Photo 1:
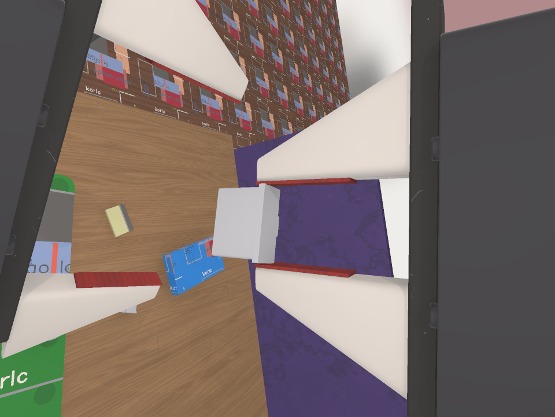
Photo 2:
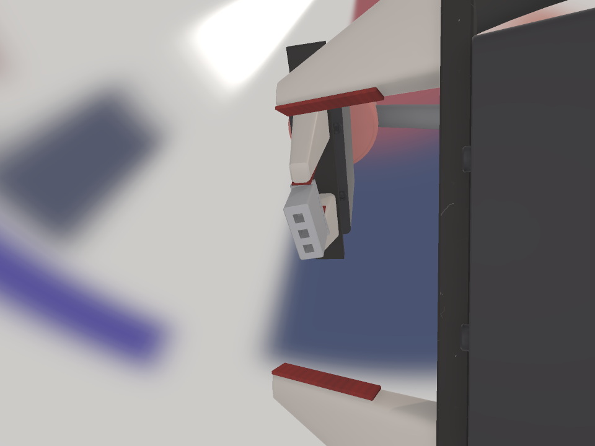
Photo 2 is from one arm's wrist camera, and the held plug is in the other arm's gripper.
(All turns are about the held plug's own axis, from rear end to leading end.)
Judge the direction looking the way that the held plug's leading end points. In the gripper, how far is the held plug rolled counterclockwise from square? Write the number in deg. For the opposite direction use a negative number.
-8

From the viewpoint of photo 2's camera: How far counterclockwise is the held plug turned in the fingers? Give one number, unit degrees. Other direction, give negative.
8

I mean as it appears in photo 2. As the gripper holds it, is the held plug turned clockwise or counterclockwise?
Counterclockwise

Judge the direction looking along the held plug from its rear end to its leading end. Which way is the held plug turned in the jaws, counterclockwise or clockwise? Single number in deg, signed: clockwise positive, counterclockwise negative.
8
